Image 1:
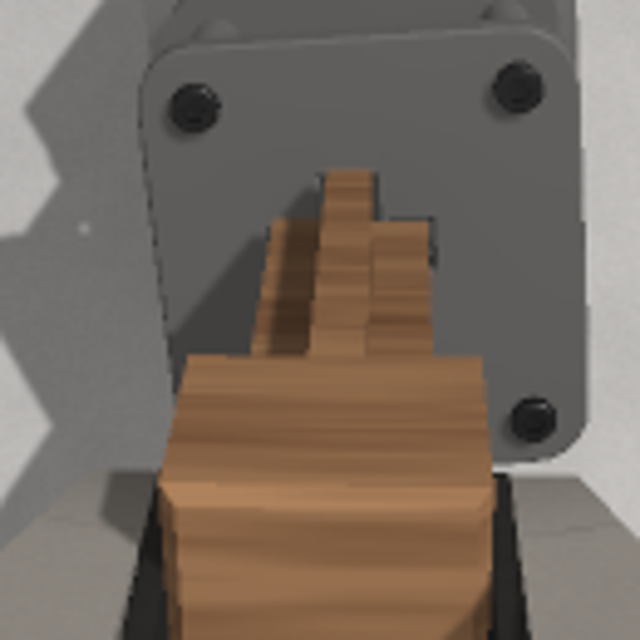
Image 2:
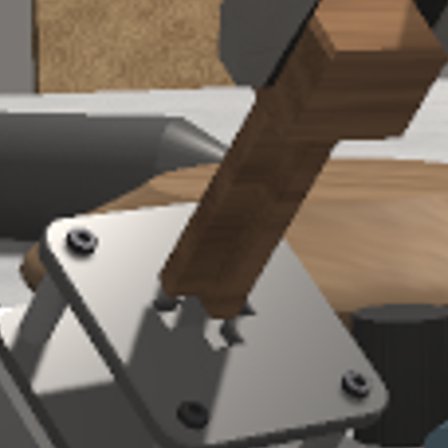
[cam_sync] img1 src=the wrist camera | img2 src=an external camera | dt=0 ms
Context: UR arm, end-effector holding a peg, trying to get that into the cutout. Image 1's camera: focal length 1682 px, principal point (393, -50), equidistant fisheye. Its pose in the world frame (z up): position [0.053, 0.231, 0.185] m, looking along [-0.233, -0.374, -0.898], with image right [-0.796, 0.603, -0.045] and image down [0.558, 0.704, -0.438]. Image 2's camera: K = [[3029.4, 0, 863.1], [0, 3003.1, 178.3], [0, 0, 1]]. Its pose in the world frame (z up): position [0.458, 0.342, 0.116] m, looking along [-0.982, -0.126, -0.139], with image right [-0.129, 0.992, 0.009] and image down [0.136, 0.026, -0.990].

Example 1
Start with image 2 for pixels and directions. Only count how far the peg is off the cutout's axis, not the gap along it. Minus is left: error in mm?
-1.7 mm
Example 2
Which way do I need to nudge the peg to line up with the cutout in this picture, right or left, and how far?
Right, 1.7 mm
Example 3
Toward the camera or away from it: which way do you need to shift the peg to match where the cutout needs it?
Toward
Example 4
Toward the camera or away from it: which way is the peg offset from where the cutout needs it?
Away
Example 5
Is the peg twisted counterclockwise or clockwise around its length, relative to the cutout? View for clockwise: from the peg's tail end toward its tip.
clockwise
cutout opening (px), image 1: (352, 251)
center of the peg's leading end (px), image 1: (350, 240)
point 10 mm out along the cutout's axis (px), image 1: (349, 298)
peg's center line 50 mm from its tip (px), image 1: (331, 557)
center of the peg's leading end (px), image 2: (203, 284)
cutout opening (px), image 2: (204, 307)
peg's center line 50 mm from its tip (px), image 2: (340, 43)
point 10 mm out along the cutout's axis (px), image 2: (230, 261)
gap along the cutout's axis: 2.7 mm
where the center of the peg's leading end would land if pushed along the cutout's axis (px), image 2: (197, 296)
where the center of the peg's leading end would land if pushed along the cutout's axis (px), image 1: (350, 229)
